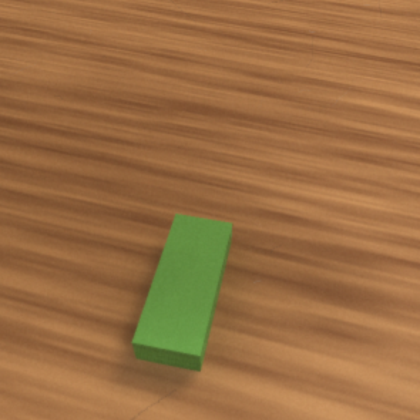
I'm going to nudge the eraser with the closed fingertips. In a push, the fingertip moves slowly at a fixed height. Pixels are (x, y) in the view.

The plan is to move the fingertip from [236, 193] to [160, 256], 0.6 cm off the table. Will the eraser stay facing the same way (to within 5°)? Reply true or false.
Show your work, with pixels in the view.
In the view, it goes mostly left.
The center of mass is at [187, 286].
The push's line passes above the center of mass.
Pushing left, above the center of mass, turns it counterclockwise.
Answer: false
